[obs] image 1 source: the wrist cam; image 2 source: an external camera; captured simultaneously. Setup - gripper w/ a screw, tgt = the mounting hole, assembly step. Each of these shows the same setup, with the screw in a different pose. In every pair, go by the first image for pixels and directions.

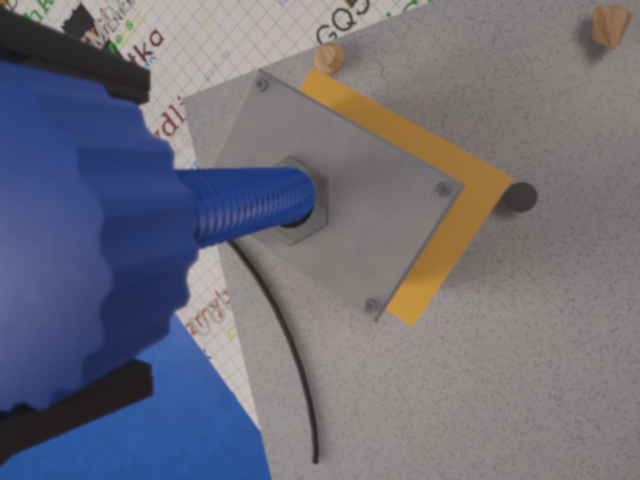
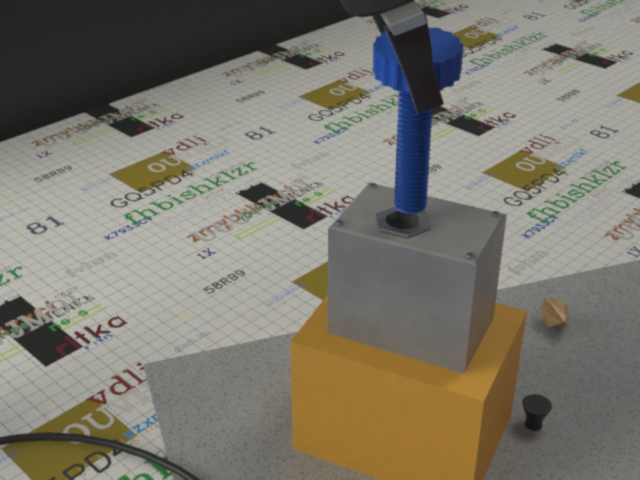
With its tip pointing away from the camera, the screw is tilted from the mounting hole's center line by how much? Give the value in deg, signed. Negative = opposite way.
-1.4
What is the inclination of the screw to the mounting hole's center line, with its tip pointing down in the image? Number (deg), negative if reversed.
-4.6
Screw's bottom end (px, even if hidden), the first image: (291, 194)
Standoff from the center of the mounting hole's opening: 0.008 m

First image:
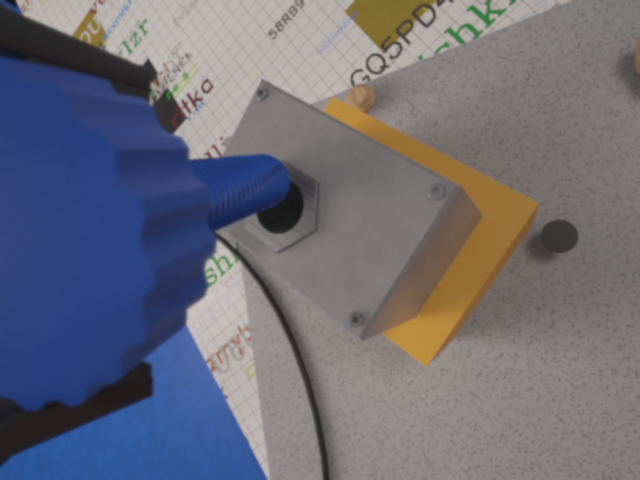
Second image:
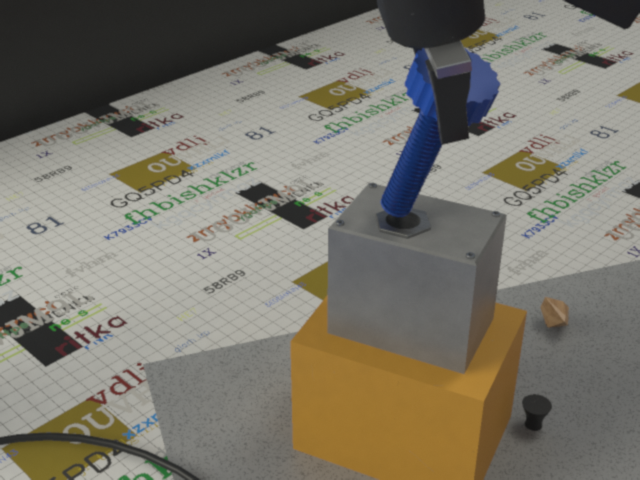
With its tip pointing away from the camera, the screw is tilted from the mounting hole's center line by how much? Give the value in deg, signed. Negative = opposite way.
17.7
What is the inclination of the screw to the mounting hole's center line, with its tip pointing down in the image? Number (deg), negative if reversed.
-11.9
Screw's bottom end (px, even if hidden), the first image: (265, 180)
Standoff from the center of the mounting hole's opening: 0.005 m

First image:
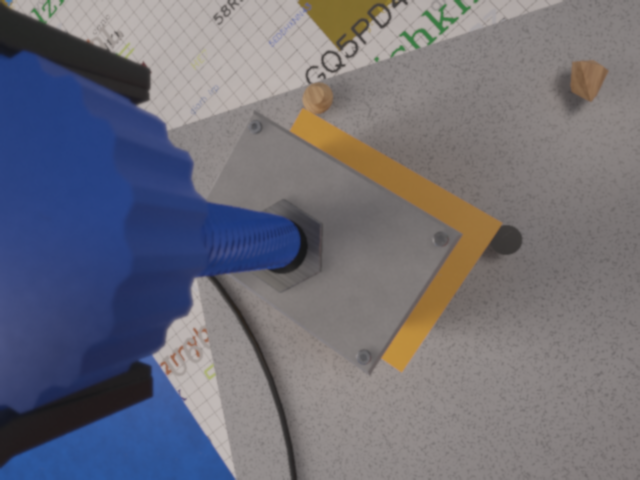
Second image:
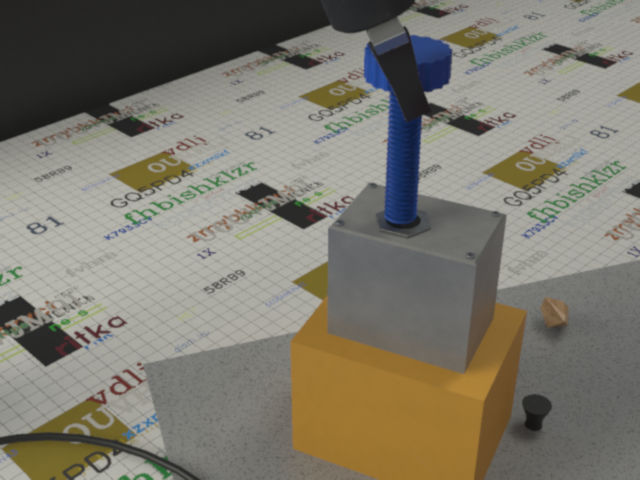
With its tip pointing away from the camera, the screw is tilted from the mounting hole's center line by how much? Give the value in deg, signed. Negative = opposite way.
0.1
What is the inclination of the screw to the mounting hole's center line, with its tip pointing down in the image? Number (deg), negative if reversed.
1.8
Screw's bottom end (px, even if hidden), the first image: (276, 241)
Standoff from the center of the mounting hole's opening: 0.001 m
